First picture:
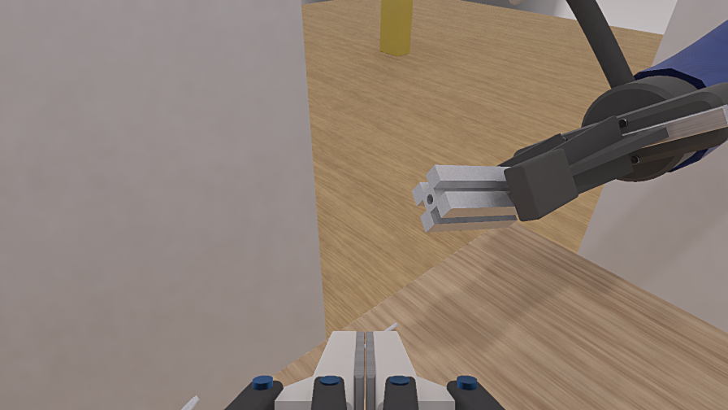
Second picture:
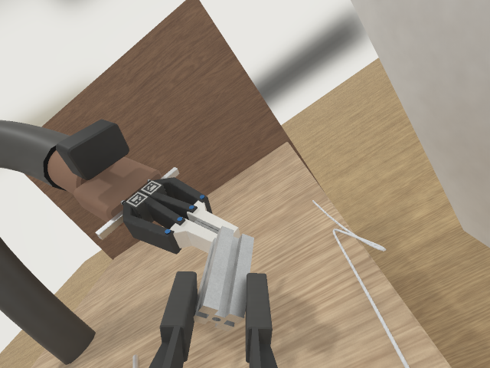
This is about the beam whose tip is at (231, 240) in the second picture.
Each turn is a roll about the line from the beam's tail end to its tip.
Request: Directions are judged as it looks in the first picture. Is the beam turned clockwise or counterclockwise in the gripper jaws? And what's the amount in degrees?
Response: counterclockwise, 21 degrees
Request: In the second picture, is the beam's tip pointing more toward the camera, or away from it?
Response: away
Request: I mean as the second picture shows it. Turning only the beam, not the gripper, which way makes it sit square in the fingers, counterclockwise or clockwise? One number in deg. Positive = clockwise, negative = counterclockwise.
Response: -21
